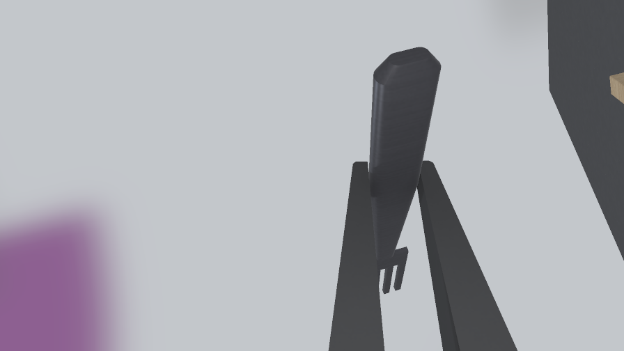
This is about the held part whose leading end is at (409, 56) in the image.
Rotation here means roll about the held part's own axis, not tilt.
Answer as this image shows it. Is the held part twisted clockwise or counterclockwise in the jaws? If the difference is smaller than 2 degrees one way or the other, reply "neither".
Counterclockwise
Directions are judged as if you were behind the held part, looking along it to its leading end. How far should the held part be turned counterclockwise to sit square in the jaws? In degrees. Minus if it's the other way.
+17
